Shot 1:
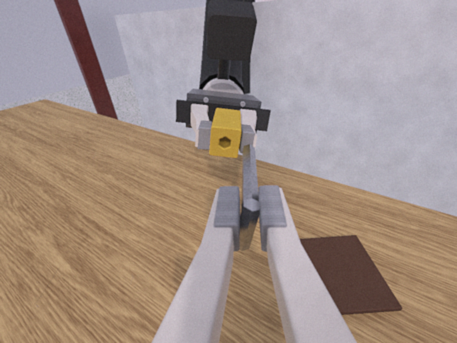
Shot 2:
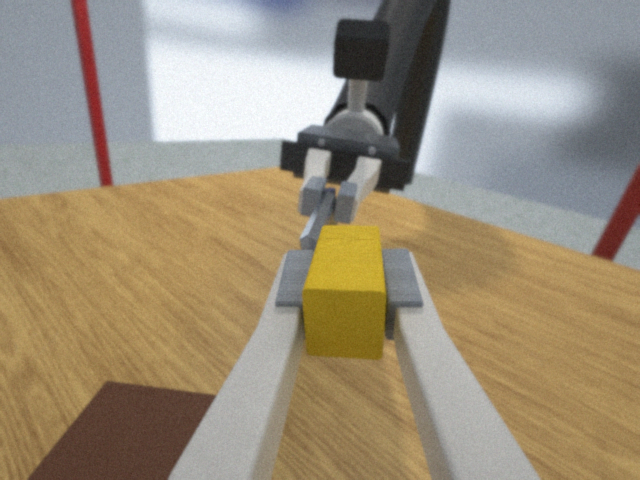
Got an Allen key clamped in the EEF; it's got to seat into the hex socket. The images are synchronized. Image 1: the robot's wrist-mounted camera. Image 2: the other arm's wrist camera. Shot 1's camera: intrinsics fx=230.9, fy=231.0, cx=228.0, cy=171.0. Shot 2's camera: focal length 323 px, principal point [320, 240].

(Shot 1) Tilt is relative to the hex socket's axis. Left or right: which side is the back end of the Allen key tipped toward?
Left
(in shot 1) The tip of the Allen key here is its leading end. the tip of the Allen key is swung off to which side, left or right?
right
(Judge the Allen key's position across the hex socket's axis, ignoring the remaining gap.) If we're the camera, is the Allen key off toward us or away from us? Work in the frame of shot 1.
away from us
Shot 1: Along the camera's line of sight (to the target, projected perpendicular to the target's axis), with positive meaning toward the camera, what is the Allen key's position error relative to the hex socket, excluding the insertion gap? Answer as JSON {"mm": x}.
{"mm": -2}
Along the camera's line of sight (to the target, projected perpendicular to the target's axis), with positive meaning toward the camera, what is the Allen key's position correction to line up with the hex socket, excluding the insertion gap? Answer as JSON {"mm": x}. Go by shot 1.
{"mm": 2}
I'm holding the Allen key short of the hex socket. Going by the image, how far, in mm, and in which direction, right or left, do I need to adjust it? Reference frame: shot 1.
14 mm, left
